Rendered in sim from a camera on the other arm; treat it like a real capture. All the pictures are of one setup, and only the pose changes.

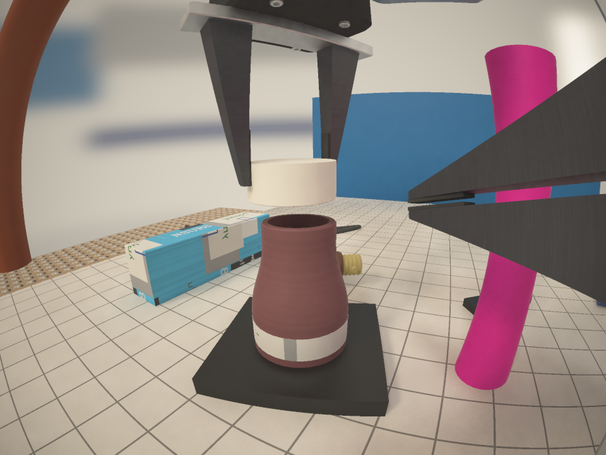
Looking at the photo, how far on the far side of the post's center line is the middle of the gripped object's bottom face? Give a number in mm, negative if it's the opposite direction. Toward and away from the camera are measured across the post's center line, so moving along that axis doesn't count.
2
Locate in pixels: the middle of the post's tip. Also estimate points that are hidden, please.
(298, 220)

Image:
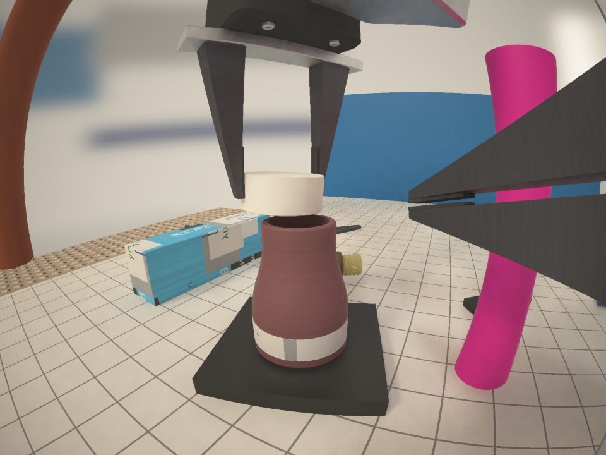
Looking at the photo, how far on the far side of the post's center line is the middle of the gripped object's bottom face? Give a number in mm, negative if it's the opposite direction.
11
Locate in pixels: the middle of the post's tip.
(298, 220)

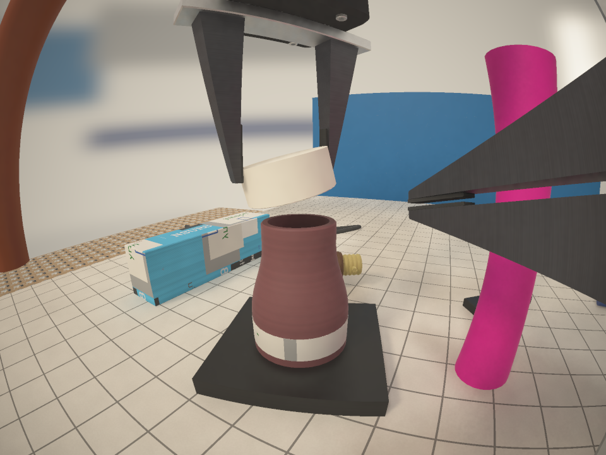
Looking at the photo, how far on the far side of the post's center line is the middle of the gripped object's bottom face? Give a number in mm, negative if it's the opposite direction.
-1
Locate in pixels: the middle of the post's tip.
(298, 220)

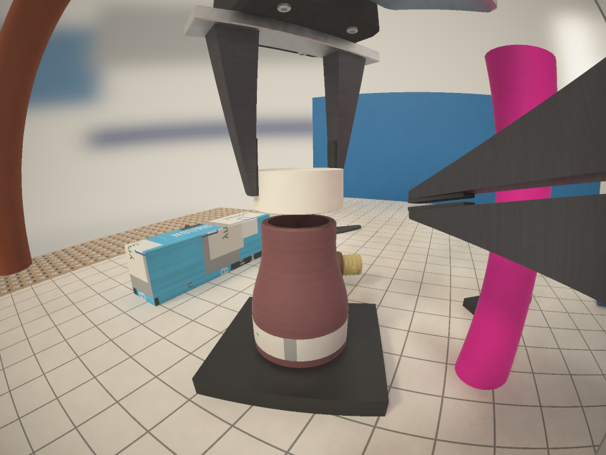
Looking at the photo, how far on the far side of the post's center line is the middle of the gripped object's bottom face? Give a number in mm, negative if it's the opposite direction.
0
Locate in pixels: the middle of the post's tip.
(298, 220)

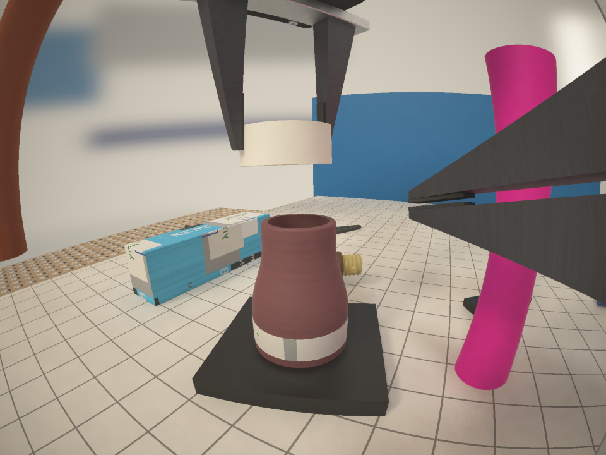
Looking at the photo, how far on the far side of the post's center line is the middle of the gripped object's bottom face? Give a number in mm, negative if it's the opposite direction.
-1
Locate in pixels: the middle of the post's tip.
(298, 220)

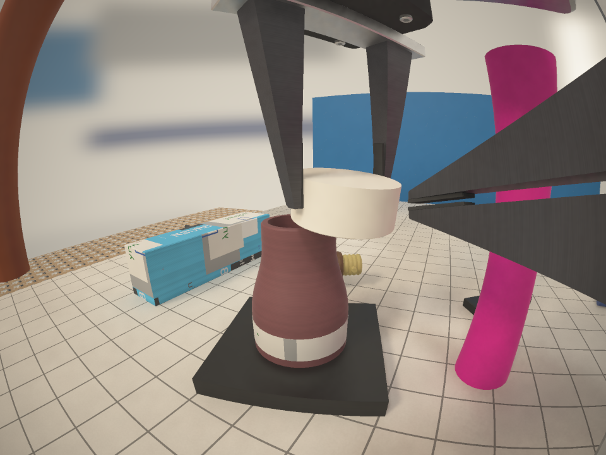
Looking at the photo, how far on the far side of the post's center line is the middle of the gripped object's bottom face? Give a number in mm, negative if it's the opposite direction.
-18
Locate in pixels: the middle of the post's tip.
(298, 220)

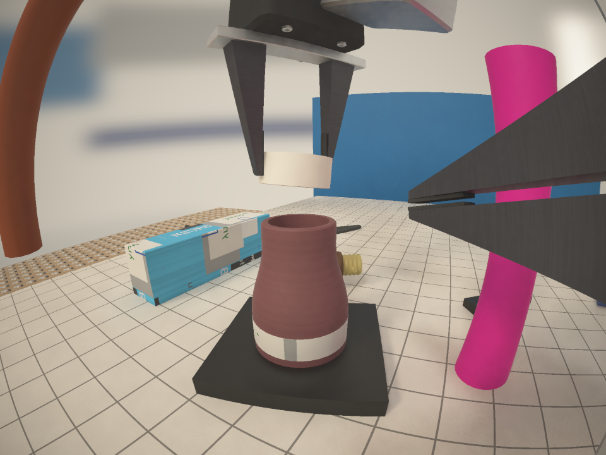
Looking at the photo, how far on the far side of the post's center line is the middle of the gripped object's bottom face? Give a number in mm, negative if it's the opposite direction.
32
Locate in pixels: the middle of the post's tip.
(298, 220)

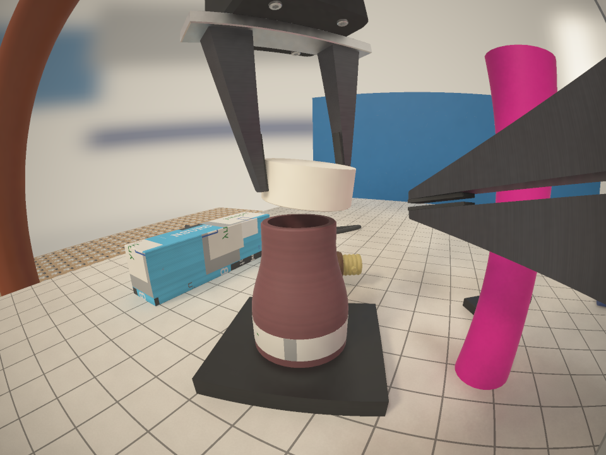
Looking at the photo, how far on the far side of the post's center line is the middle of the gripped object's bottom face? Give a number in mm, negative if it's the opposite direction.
0
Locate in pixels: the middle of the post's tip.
(298, 220)
